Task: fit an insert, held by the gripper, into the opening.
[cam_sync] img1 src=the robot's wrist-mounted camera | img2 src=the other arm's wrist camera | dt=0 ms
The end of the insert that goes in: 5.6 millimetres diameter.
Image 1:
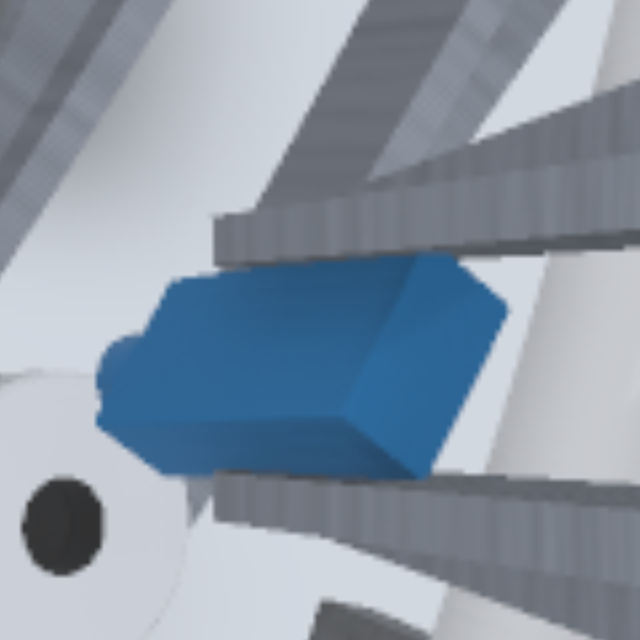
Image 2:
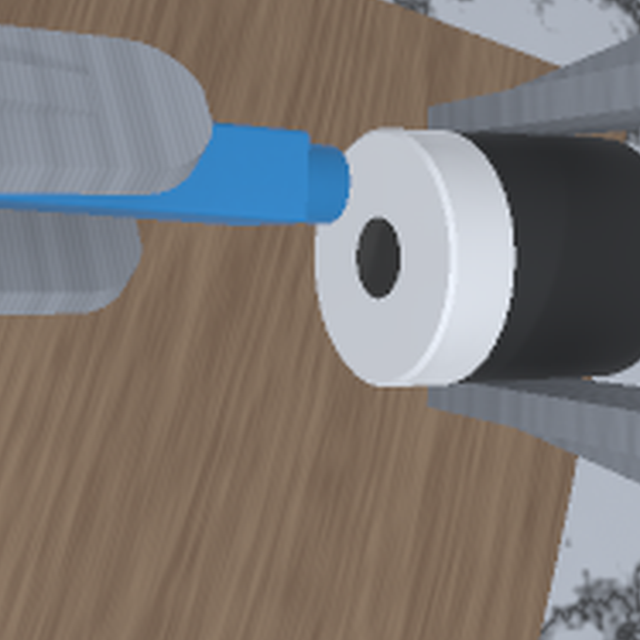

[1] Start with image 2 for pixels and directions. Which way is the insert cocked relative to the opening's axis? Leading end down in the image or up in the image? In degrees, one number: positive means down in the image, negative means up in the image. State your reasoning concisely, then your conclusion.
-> Leading end at x=331, y=185
10 mm back along its center line: x=208, y=174
If it were straight, that would be at x=209, y=183
The difference has a component of 8.6 px up in the image
At about 14.69 px/mm, that's 8.6 / 14.69 = 0.6 mm
Its rear end leans asin(0.6 / 10) = 3° that way, so its leading end points down in the image
=> 3

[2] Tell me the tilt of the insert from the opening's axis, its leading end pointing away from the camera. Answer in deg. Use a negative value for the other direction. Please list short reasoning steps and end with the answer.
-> If it were straight, the insert would be seen about 57° from end-on
It's seen about 59° from end-on
Its rear end leans 59 - 57 = 2° farther from the camera, so its leading end points closer to the camera
=> -2

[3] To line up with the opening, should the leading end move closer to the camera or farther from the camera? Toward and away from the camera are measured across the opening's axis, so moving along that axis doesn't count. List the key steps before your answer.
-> Image 2: leading end at x=331, y=185, opening at x=378, y=257
Image 1: leading end at x=134, y=380, opening at x=64, y=526
Let g be the gap along the axis, d the offset away from image 2's camera, and s the offset downward in image 2
s ≈ -5.3 mm
In image 2 it looks 3.4 mm out along the axis: 0.83 g + 0.56 d + 0.01 s = 3.4
In image 1 it looks -9.0 mm across the axis (down is positive): 0.86 d + 0.51 s = -9.0
Solving: g = 9.1 mm, d = -7.3 mm
=> farther
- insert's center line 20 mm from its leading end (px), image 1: x=300, y=369
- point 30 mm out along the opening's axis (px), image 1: x=330, y=543
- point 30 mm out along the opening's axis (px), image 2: x=25, y=258
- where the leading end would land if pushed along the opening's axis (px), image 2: x=432, y=187
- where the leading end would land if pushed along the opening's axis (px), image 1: x=62, y=384

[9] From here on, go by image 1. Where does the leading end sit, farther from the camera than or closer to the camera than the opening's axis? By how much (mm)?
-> 0.3 mm closer

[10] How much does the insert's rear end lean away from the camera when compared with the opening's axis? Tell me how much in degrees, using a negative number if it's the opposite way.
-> -4

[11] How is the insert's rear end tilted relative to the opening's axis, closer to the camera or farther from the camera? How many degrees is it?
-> 4° closer
